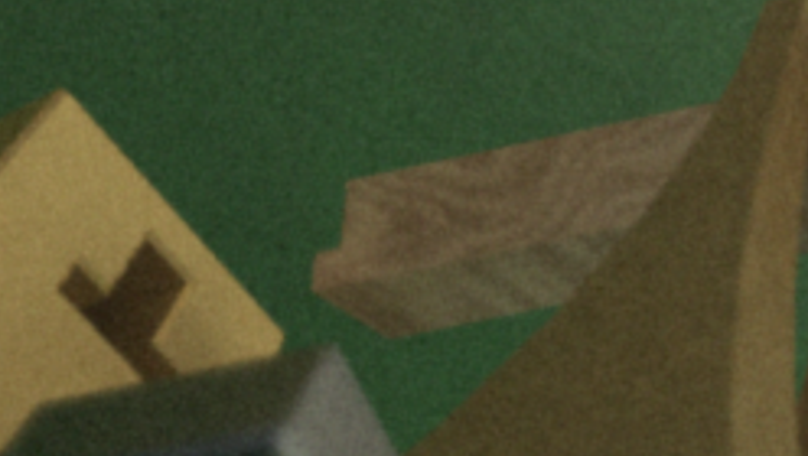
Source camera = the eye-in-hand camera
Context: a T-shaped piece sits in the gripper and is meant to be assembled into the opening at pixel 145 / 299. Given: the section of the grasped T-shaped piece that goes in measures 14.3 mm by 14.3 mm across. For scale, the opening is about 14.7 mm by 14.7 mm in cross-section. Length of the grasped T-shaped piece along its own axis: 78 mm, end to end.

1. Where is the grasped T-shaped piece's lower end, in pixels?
(354, 253)

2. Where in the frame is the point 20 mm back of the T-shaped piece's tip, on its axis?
(533, 216)

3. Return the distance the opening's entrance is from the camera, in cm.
19.8 cm

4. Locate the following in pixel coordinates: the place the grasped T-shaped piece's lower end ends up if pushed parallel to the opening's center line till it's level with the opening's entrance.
(253, 303)

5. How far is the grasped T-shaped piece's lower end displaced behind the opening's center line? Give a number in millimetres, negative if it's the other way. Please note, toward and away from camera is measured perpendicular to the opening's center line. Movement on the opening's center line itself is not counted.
15.3

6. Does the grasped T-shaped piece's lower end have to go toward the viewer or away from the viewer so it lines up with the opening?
Toward

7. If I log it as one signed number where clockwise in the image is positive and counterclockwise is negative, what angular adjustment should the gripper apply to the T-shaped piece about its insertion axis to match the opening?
31°

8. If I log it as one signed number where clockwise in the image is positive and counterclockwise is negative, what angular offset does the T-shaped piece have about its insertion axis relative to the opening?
-31°

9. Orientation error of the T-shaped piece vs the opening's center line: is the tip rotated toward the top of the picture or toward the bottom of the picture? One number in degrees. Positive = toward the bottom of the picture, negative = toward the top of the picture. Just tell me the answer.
-13
